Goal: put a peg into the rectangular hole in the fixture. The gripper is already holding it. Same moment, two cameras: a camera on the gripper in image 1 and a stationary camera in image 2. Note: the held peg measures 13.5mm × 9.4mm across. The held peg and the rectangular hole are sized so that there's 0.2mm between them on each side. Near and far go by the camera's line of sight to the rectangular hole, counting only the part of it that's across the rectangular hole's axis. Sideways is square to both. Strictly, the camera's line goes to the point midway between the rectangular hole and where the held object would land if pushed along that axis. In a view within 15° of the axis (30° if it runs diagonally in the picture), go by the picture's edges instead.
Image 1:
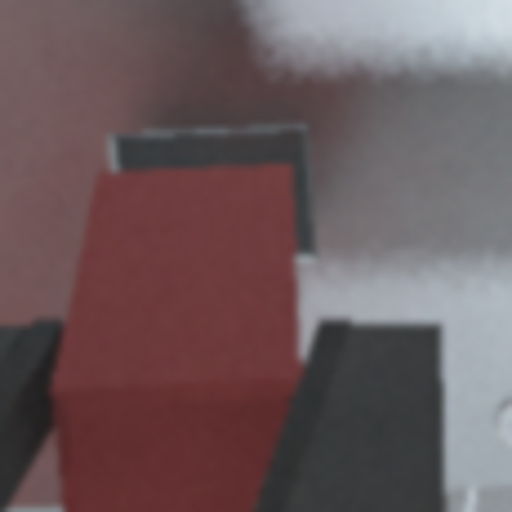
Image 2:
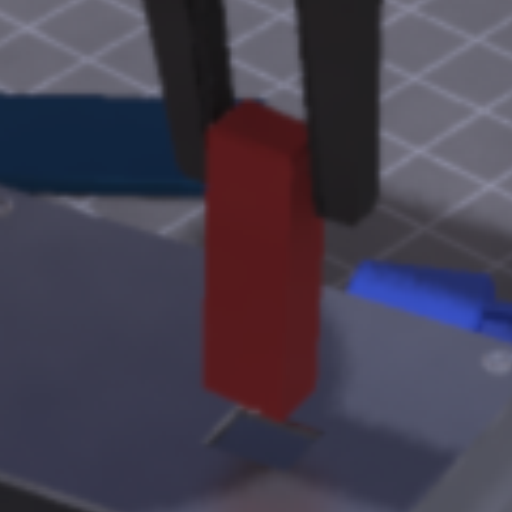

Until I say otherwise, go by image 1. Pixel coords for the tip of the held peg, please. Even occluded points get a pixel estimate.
(198, 228)
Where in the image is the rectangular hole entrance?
(213, 198)
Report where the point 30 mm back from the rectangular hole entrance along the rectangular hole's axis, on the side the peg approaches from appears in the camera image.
(156, 330)
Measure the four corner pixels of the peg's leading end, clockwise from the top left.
(110, 180), (279, 173), (284, 276), (118, 283)
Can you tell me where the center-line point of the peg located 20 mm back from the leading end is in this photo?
(192, 317)
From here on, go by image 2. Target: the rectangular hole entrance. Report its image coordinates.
(262, 437)
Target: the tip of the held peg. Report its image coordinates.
(259, 392)
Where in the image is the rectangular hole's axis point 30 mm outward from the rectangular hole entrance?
(249, 266)
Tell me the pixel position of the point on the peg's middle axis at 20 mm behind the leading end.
(263, 282)
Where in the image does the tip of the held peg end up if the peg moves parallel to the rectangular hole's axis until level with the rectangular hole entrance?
(262, 437)
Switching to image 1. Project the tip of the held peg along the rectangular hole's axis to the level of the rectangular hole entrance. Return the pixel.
(212, 197)
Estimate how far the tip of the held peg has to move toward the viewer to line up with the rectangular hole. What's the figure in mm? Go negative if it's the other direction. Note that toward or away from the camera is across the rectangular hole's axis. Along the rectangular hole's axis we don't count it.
0.0
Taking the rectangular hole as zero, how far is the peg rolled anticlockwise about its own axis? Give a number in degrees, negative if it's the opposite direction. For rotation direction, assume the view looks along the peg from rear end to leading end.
-2
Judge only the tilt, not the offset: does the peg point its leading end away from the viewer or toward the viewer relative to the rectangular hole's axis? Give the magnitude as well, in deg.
3° away
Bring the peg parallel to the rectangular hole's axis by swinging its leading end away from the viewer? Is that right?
no
